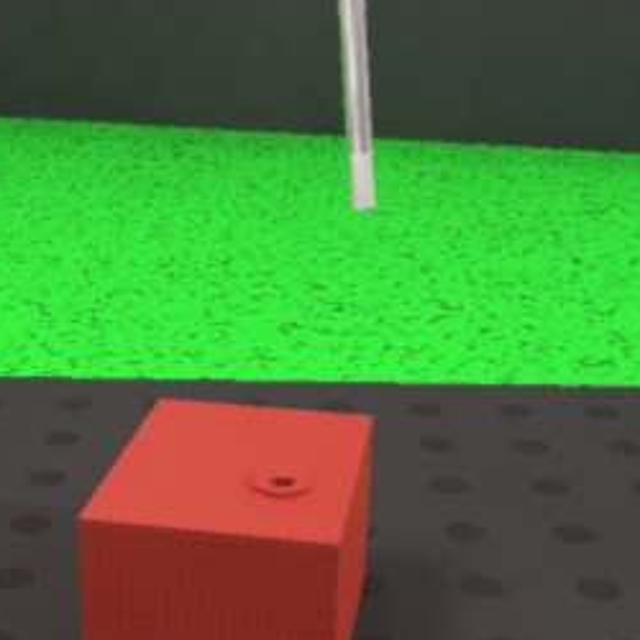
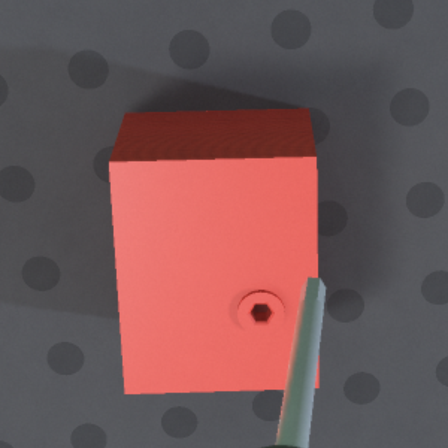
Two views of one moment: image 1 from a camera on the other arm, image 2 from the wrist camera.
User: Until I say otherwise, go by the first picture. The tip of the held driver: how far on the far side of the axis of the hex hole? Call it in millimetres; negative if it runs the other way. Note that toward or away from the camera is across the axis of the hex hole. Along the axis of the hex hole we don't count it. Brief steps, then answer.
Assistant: The first picture: tip at [362, 209], hex hole at [281, 479]
The second picture: tip at [313, 286], hex hole at [261, 313]
Let g be the gap along the axis, d the offset away from the first picture's camera, and s the offset to the right in the first picture
s ≈ 12.4 mm
In the first picture it looks 47.9 mm out along the axis: 0.91 g + 0.42 d - 0.01 s = 47.9
In the second picture it looks -4.4 mm out along the axis: 0.44 g - 0.89 d - 0.11 s = -4.4
Solving: g = 41.7 mm, d = 24.0 mm
So: 24.0
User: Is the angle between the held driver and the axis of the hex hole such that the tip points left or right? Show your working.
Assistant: Tip at [362, 209]
30 mm back along its center line: [353, 33]
If it were straight, that would be at [370, 33]
The difference has a component of 17.2 px left
At about 5.95 px/mm, that's 17.2 / 5.95 = 2.9 mm
Its back end leans asin(2.9 / 30) = 6° that way, so its tip points right
So: Right
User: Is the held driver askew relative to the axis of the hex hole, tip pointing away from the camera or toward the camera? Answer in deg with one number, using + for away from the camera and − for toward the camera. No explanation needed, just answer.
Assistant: -4
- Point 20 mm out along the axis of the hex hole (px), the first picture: [284, 369]
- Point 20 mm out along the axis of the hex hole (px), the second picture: [262, 359]
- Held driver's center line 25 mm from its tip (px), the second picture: [305, 348]
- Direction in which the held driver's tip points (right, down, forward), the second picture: [0.07, -0.28, 0.96]
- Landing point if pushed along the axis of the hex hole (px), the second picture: [303, 200]
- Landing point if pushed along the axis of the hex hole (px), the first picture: [352, 427]
